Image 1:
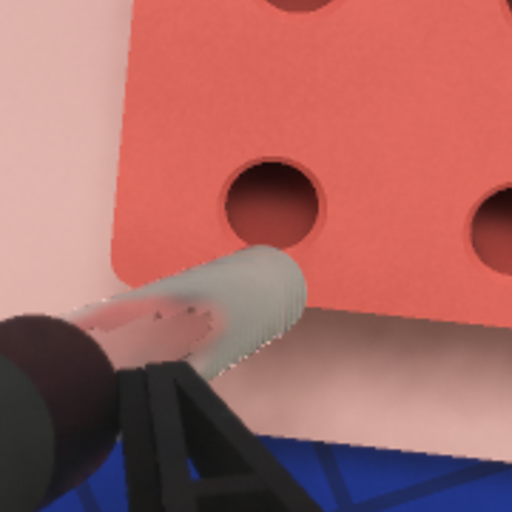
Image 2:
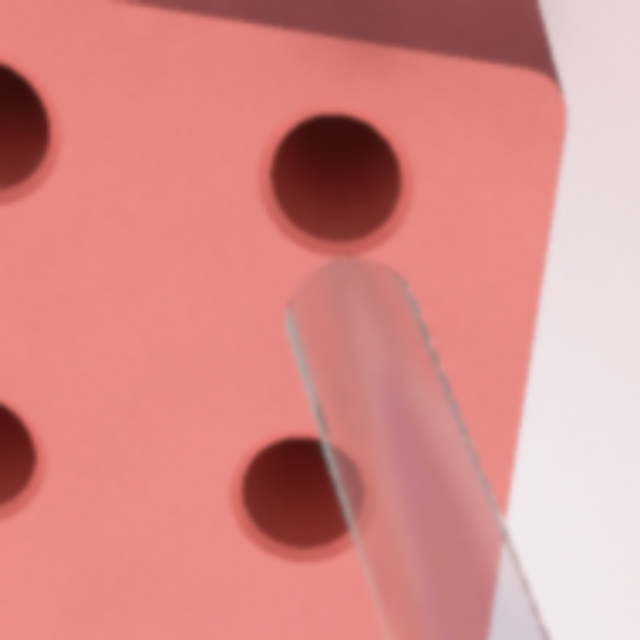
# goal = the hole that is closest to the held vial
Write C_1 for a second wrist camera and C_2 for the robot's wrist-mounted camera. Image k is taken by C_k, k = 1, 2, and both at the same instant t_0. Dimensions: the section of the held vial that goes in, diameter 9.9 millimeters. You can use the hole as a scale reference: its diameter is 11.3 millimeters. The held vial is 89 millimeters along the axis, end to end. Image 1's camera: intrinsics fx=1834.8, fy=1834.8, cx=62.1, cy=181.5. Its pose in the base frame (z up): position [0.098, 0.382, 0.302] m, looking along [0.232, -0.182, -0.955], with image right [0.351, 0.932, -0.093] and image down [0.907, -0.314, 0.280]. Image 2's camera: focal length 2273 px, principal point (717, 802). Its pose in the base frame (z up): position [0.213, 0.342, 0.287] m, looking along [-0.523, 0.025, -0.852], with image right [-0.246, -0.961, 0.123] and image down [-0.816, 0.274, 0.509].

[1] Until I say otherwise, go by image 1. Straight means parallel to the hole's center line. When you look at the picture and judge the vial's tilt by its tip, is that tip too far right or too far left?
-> The tip is too far right.
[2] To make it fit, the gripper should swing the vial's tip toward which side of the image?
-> Left
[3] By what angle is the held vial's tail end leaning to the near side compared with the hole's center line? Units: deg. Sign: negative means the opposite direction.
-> +14
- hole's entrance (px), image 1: (272, 209)
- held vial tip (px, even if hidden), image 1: (261, 291)
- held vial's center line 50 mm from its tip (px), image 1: (135, 354)
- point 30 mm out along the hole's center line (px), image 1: (276, 292)
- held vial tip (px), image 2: (349, 310)
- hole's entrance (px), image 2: (336, 181)
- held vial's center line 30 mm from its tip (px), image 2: (438, 557)
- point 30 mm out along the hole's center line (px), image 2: (328, 292)
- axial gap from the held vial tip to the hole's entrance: 31.7 mm
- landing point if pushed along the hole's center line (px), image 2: (354, 191)
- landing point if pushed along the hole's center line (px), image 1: (259, 202)
